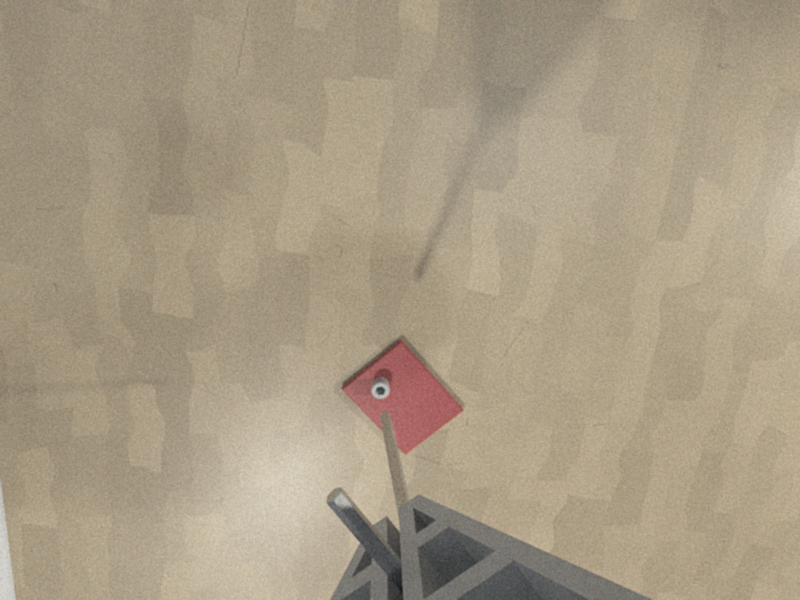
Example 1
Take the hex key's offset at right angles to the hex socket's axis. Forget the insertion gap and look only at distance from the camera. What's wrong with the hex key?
Too close to the camera.
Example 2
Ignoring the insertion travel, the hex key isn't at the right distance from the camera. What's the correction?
Move it farther from the camera.
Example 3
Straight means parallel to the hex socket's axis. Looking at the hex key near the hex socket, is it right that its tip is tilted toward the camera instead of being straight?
No
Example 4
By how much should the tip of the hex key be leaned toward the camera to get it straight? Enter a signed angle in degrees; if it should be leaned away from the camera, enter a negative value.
4°
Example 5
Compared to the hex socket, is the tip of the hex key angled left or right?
Left.
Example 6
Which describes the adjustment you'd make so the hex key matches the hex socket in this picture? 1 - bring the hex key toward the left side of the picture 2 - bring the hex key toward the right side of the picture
1
